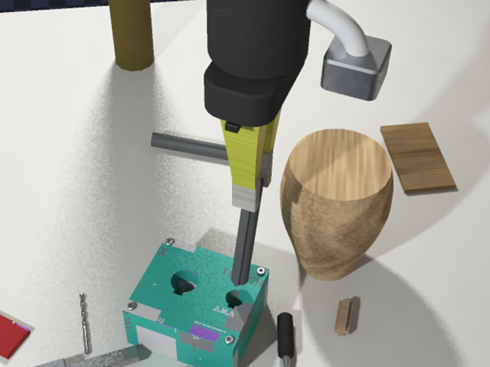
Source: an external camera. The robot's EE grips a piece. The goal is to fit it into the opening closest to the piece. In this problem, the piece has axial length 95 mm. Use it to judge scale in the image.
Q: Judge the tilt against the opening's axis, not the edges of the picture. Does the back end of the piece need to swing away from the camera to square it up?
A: No
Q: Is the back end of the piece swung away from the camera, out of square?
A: Yes
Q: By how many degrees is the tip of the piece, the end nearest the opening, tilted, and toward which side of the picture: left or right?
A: 5.7° to the left
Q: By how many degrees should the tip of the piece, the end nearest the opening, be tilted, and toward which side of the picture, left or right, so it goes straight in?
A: 5.7° to the right
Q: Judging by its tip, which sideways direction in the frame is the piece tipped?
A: Left
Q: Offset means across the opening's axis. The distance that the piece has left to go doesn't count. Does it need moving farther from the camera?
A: No.
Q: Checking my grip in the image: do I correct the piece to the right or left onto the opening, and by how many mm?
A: Left, 3.1 mm
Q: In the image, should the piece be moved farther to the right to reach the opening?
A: No
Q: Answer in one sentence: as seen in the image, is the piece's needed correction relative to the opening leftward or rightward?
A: Its needed correction is leftward.
